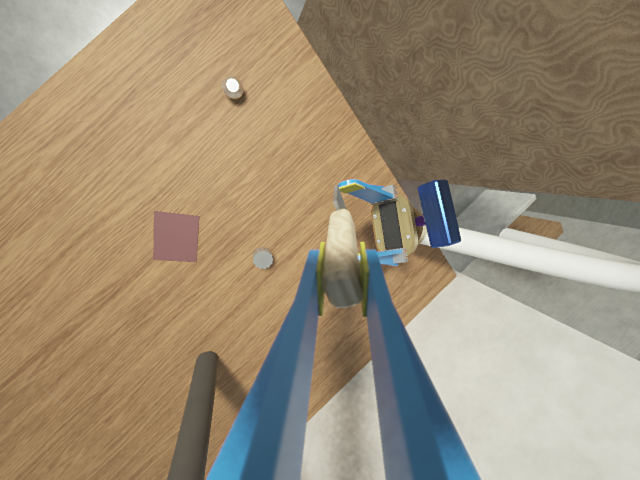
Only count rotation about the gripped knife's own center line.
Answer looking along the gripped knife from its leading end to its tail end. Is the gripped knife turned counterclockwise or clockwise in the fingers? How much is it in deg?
clockwise, 19°
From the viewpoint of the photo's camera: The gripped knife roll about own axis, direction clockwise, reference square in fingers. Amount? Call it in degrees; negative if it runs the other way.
-19
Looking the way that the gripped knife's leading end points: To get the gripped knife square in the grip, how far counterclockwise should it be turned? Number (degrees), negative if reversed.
-19
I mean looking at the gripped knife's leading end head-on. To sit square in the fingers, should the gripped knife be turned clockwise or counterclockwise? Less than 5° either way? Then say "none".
counterclockwise
